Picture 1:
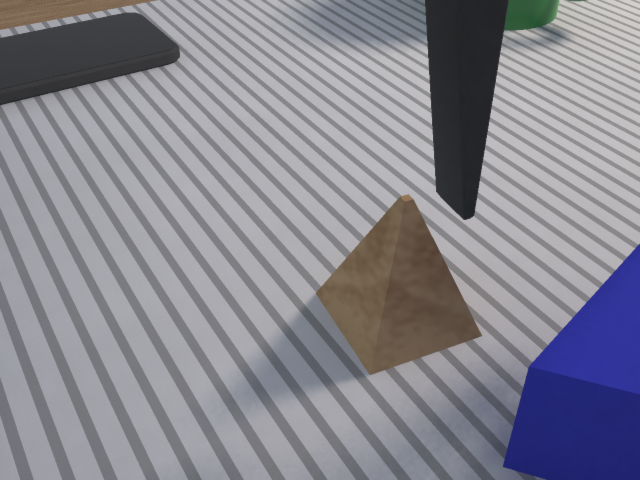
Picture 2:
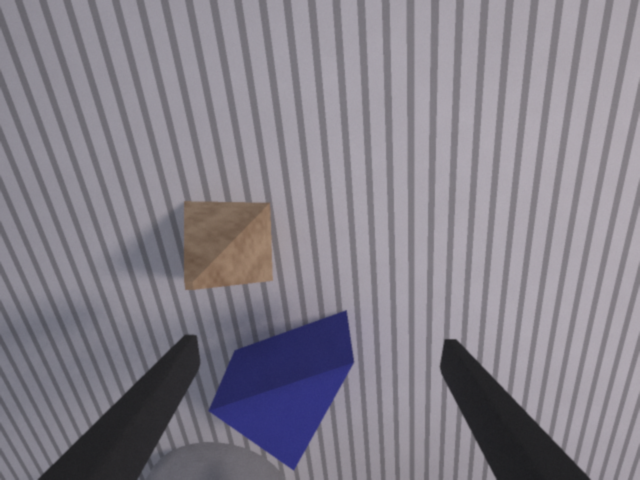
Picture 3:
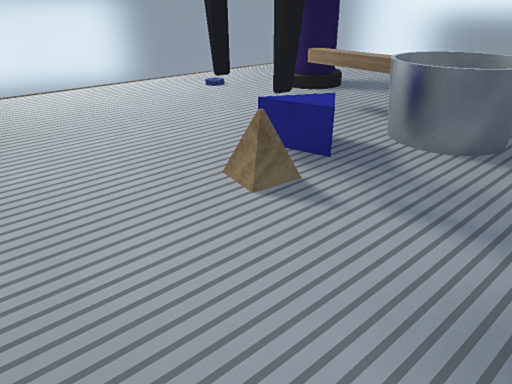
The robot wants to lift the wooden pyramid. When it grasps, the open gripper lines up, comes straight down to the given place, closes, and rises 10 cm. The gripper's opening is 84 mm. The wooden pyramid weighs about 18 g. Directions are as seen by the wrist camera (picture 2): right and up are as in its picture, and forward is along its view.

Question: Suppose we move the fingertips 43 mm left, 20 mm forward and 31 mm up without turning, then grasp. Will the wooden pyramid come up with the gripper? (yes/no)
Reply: yes

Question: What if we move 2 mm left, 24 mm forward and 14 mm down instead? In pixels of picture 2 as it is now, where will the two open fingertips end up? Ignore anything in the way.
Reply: (216, 361) and (413, 364)

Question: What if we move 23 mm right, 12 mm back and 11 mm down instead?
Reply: (257, 400) and (533, 405)

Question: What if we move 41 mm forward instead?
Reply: (234, 317) and (406, 320)
